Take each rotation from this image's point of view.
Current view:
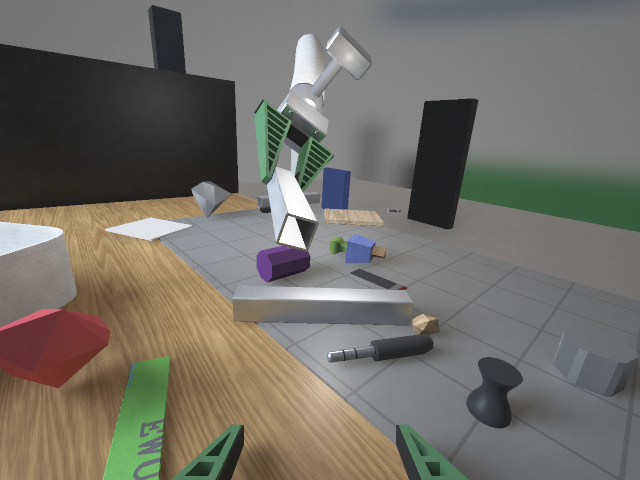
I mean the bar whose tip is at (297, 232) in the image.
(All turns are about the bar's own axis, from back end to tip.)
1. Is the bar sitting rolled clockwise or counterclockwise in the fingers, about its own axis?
Counterclockwise
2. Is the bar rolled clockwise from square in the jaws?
No
